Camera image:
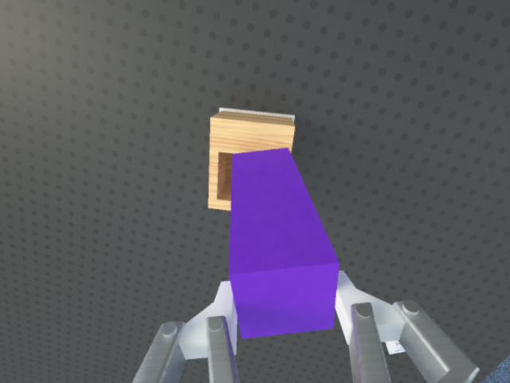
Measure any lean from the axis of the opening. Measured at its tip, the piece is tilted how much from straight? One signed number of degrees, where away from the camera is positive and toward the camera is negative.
-6°
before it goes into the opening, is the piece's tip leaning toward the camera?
yes
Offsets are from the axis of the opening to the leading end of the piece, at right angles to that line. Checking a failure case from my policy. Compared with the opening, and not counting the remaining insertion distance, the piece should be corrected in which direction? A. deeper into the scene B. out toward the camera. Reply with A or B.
A
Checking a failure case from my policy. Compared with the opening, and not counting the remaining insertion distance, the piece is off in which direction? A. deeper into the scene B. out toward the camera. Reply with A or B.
B
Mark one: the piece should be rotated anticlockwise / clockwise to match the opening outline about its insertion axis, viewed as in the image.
clockwise
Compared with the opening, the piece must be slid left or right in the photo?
Left
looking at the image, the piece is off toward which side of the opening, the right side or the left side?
the right side
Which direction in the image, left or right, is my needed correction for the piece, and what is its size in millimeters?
Left, 12.7 mm
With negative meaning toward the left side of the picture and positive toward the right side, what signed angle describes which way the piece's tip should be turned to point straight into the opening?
+10°
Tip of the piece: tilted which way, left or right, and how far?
10° to the left
